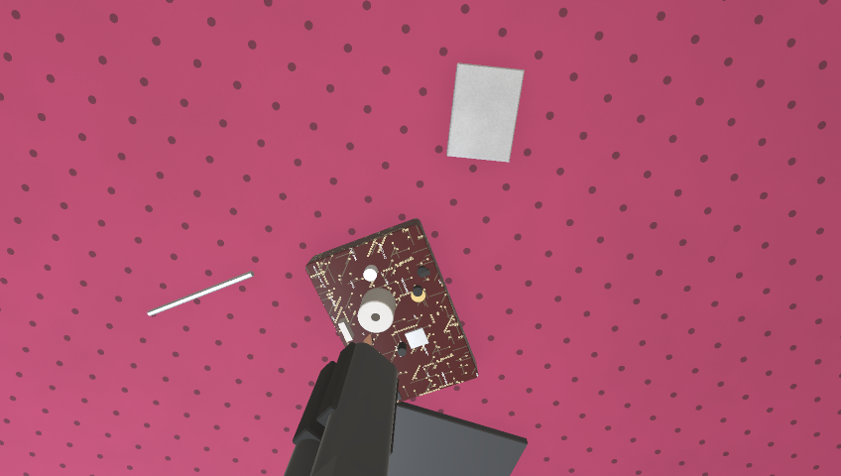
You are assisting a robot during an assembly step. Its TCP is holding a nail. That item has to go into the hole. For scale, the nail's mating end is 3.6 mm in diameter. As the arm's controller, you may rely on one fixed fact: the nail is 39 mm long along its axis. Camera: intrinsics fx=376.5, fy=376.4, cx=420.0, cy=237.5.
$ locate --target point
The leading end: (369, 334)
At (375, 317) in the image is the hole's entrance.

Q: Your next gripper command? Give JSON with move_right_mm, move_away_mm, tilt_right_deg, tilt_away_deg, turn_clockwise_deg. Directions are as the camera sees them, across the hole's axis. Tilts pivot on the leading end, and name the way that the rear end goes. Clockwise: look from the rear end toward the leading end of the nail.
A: {"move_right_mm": 0.6, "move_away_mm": 0.4, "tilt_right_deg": 1, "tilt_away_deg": -1, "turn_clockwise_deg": 0}
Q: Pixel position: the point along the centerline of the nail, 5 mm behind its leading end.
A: (368, 341)
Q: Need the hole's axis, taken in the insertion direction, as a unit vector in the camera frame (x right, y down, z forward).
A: [0.00, -0.30, 0.96]
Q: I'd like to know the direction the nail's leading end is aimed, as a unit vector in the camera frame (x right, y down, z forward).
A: [0.02, -0.31, 0.95]
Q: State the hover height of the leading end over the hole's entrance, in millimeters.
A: 15.7
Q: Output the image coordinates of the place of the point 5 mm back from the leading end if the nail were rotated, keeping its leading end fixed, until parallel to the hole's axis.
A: (368, 341)
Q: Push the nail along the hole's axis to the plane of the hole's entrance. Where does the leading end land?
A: (374, 316)
